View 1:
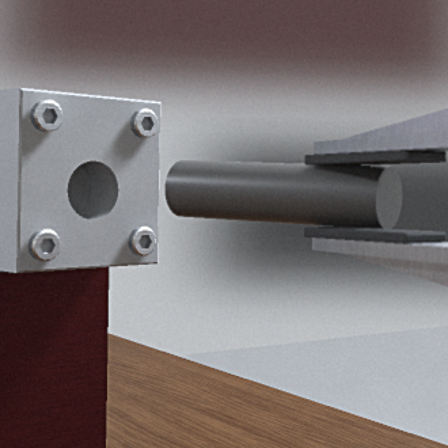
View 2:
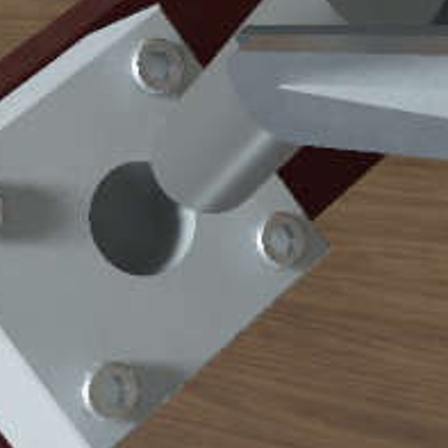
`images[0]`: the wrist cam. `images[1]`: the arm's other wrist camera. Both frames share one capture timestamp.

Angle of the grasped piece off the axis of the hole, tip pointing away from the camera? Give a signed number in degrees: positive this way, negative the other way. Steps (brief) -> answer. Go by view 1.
Tip at (182, 188)
30 mm back along its center line: (308, 194)
If it were straight, that would be at (285, 191)
The difference has a component of 26.3 px farther from the camera
At about 3.66 px/mm, that's 26.3 / 3.66 = 7.2 mm
Its tail end leans asin(7.2 / 30) = 14° that way, so its tip points closer to the camera
Answer: -14
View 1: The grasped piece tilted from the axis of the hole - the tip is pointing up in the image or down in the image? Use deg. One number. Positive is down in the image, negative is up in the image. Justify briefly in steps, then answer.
Tip at (182, 188)
30 mm back along its center line: (308, 194)
If it were straight, that would be at (285, 191)
The difference has a component of 2.4 px down in the image
At about 5.23 px/mm, that's 2.4 / 5.23 = 0.5 mm
Its tail end leans asin(0.5 / 30) = 1° that way, so its tip points up in the image
Answer: -1
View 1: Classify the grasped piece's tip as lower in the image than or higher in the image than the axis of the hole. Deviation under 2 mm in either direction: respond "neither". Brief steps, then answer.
Tip at (182, 188), hole at (93, 190)
Gap along the axis ≈ 24.2 mm
Pushed straight in, it lands at (113, 186)
Its miss has a component of 4.3 px up in the image
Scale that way ≈ 4.5 px/mm
Offset = 4.3 / 4.5 = 1.0 mm
Answer: neither
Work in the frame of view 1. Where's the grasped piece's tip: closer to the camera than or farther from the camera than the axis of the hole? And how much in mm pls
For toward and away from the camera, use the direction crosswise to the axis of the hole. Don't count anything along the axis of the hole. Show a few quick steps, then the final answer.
View 1: tip at (182, 188), hole at (93, 190)
View 2: tip at (206, 158), hole at (143, 218)
Let g be the gap along the axis, d the offset away from view 1's camera, and s the offset downward in view 1
s ≈ -1.0 mm
In view 1 it looks 17.7 mm out along the axis: 0.56 g + 0.83 d = 17.7
In view 2 it looks 7.5 mm out along the axis: 0.42 g - 0.36 d + 0.83 s = 7.5
Solving: g = 24.1 mm, d = 5.0 mm
Answer: Farther, 5.0 mm
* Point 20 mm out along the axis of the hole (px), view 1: (149, 192)
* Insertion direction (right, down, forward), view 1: [-0.78, -0.02, 0.63]
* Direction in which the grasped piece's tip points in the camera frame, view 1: [-0.90, -0.04, 0.43]
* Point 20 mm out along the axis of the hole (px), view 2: (222, 198)
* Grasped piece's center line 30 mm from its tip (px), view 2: (308, 48)
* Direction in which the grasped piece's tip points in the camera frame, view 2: [-0.40, 0.38, 0.83]
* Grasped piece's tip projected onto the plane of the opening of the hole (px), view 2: (110, 186)
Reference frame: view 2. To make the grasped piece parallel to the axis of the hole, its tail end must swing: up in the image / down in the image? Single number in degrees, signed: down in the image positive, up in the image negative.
13
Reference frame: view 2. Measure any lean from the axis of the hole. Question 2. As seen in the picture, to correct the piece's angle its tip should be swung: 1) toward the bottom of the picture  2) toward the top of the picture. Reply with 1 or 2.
2
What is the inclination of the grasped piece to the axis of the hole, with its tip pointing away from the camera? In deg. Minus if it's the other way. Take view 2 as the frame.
4
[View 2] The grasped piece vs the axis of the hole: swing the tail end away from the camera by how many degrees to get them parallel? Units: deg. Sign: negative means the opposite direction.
4
